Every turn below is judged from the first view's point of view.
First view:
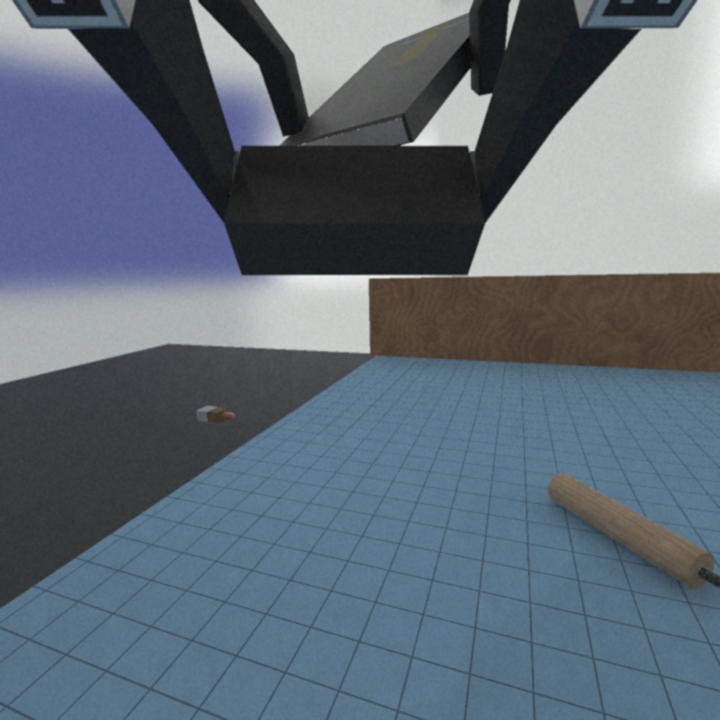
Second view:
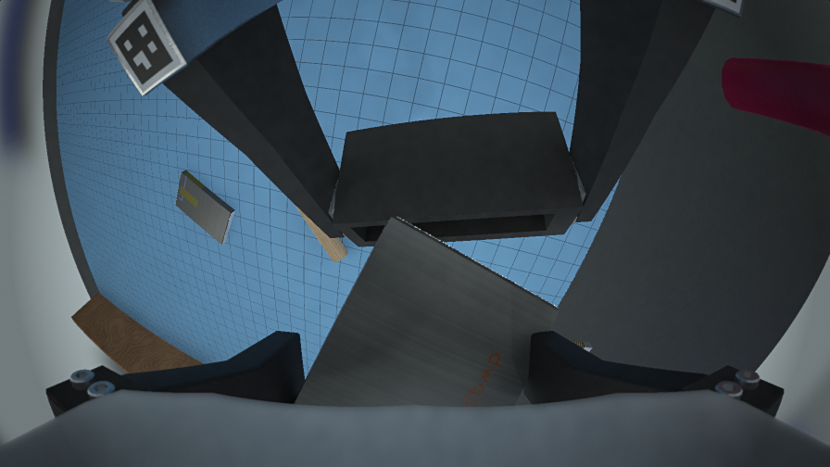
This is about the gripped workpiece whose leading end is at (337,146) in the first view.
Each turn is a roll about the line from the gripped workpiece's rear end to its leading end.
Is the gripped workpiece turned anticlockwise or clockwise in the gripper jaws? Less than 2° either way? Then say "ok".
Anticlockwise

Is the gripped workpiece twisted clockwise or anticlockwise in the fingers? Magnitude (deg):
14° anticlockwise
